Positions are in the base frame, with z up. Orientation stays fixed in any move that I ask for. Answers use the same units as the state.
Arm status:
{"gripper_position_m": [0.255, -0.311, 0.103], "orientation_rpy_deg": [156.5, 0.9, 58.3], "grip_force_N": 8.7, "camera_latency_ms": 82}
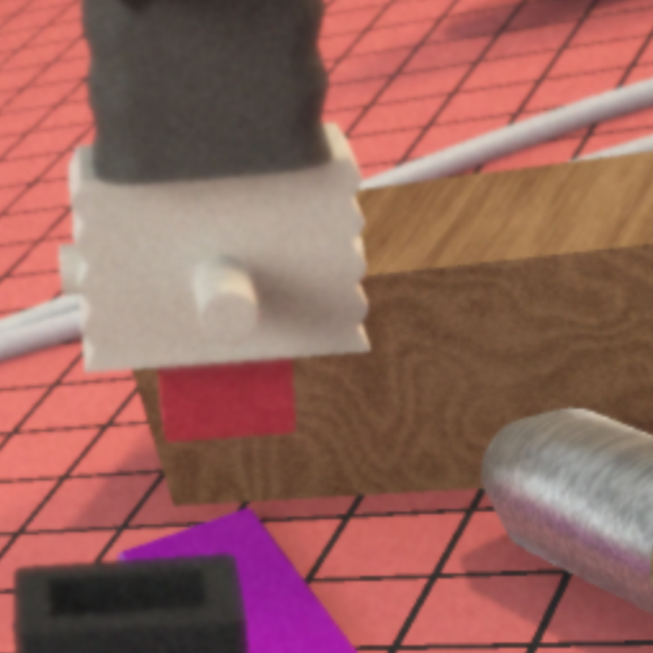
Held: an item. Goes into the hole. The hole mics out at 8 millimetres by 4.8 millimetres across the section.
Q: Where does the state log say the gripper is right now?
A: [0.255, -0.311, 0.103]

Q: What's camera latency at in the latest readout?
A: 82 ms
